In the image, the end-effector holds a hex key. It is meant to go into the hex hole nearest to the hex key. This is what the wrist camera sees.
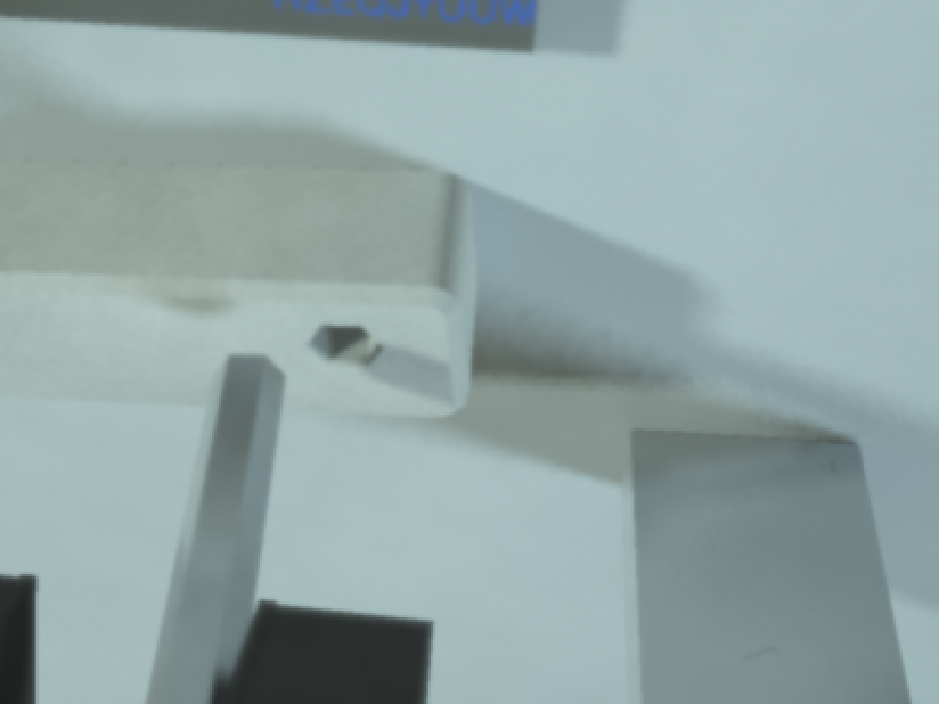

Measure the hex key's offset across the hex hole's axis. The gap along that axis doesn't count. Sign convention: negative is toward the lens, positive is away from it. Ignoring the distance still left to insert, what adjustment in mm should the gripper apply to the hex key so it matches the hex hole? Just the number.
2.4

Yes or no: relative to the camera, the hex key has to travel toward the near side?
No

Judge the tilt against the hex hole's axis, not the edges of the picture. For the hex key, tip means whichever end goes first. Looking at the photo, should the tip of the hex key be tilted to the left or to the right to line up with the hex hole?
To the right.

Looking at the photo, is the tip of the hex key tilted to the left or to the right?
To the left.

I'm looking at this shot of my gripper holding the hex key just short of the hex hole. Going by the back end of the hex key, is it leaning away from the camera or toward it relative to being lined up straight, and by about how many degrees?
Toward the camera, 7°

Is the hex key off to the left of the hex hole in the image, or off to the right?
It's off to the left.

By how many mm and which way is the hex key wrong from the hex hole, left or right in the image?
9.6 mm left
